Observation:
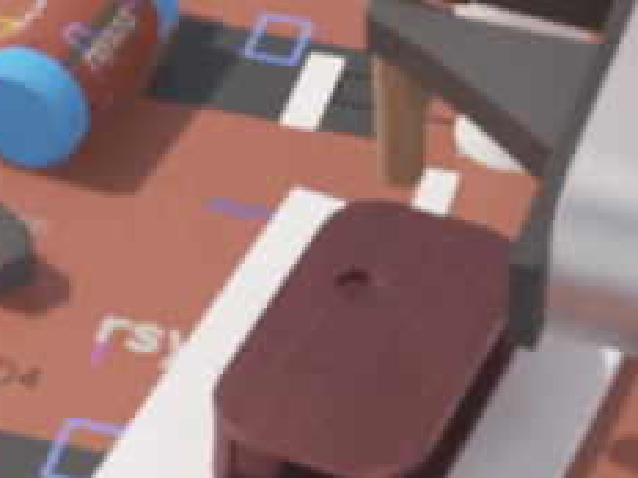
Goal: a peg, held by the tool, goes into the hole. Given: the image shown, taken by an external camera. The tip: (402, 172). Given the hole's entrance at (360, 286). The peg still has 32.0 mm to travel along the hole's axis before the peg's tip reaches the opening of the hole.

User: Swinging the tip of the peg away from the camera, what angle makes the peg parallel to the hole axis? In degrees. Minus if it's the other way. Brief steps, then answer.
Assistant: If it were straight, the peg would be seen about 51° from end-on
It's seen about 42° from end-on
Its back end leans 51 - 42 = 9° closer to the camera, so its tip points farther from the camera
Answer: -9
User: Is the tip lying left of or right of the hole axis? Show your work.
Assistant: Tip at (402, 172), hole at (360, 286)
Gap along the axis ≈ 32.0 mm
Pushed straight in, it lands at (393, 288)
Its miss has a component of 33.9 px right
Scale that way ≈ 4.64 px/mm
Offset = 33.9 / 4.64 = 7.3 mm
Answer: Right
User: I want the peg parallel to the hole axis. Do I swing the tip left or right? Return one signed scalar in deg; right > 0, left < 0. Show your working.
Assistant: Tip at (402, 172)
30 mm back along its center line: (400, 71)
If it were straight, that would be at (410, 55)
The difference has a component of 9.2 px left
At about 5.01 px/mm, that's 9.2 / 5.01 = 1.8 mm
Its back end leans asin(1.8 / 30) = 3° that way, so its tip points right
Answer: -3
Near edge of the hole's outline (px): (358, 302)
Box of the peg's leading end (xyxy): [380, 156, 423, 188]
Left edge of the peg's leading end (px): (380, 171)
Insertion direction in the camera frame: [-0.01, 0.75, 0.66]
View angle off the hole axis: 49 degrees
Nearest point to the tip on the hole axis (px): (366, 170)
